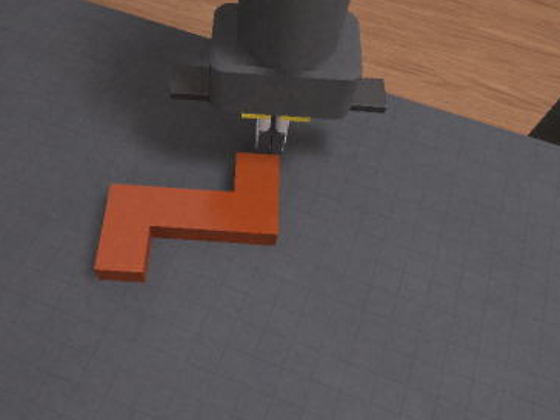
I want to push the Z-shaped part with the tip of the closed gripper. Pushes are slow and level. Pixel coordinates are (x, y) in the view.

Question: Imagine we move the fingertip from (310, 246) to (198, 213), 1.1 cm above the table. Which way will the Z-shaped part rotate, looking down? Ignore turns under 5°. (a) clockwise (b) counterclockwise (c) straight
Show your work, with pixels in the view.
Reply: In the view, it goes mostly left.
The center of mass is at (192, 214).
The push's line passes through the center of mass.
Pushing left, through the center of mass, slides it with almost no turn.
Answer: c
